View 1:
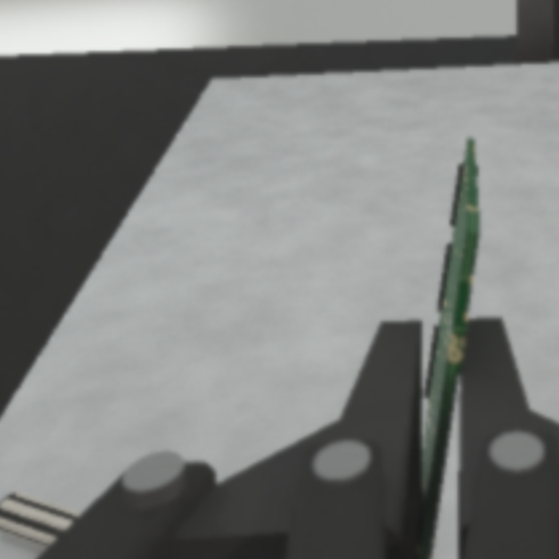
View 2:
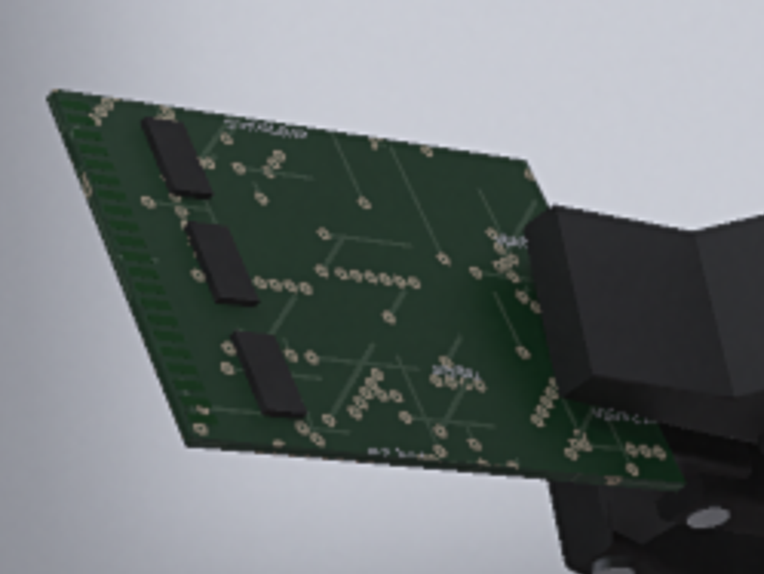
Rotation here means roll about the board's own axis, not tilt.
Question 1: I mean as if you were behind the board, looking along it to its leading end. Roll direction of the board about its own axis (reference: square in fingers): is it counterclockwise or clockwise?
Clockwise
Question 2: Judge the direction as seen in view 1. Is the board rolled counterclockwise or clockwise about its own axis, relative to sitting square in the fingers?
Clockwise
